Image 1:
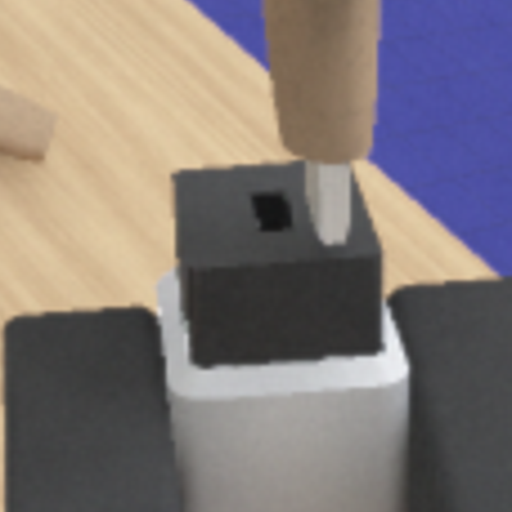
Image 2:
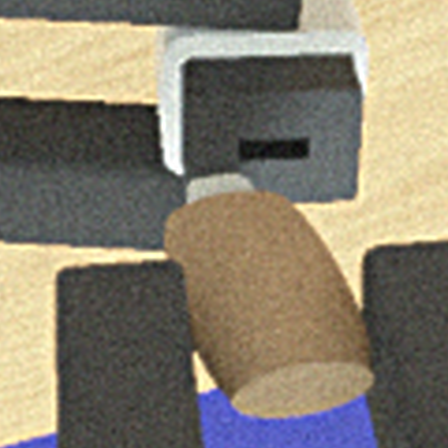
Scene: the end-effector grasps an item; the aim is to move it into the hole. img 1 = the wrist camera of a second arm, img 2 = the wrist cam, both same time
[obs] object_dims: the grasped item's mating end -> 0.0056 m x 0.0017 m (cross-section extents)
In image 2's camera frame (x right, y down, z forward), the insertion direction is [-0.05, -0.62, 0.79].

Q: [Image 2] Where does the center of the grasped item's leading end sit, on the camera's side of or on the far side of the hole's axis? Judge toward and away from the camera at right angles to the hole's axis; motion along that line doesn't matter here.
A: Far side
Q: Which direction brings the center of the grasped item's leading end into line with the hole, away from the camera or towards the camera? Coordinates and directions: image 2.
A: Towards
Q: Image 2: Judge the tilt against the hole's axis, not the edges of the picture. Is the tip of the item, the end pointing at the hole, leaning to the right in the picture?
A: No
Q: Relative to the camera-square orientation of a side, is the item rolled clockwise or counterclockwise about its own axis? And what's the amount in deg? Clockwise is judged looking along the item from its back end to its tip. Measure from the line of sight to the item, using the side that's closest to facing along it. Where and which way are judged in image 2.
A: Clockwise, 18 degrees
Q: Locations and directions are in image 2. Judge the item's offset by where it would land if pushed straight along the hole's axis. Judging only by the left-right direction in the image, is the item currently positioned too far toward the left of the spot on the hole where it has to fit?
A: Yes
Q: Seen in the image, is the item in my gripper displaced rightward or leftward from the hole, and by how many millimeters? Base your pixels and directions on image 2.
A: Leftward, 5.7 mm
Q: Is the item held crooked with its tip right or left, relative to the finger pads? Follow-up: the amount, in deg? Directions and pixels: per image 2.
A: Left, 8 degrees
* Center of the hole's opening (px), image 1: (272, 210)
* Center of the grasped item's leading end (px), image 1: (329, 234)
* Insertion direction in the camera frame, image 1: [0.06, 0.87, 0.50]
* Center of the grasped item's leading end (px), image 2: (213, 182)
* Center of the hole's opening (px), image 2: (273, 150)
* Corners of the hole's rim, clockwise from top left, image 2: (240, 141), (308, 138), (307, 159), (239, 161)
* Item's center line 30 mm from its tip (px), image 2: (302, 389)
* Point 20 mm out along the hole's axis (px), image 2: (300, 282)
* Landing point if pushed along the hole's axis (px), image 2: (213, 179)
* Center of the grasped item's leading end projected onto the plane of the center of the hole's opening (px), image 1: (329, 241)
